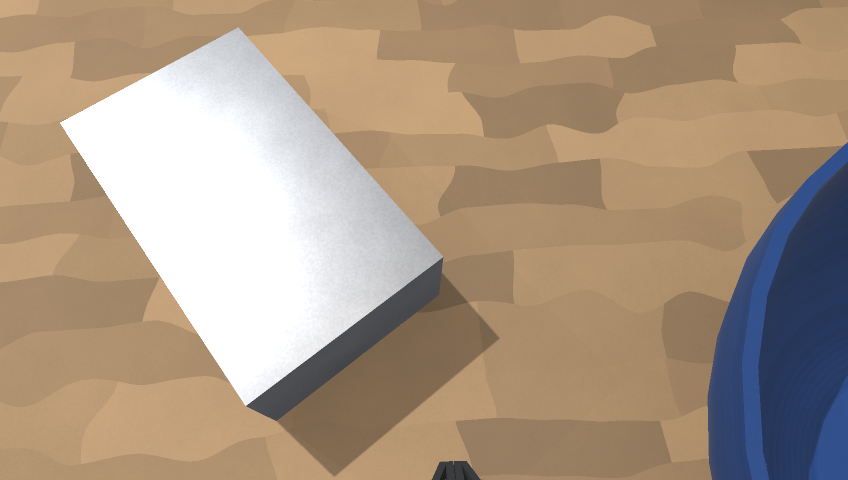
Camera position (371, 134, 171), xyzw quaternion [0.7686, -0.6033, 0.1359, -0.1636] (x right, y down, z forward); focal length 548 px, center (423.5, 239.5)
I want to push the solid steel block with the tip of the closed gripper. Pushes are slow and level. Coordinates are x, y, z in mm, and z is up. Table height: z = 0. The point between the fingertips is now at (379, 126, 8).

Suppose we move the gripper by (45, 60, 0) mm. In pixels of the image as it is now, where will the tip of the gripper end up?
(298, 269)

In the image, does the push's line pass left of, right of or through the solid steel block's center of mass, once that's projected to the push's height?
Through it

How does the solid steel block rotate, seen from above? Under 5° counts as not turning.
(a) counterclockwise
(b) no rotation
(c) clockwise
b

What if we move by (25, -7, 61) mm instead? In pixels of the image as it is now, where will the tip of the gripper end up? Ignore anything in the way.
(535, 329)
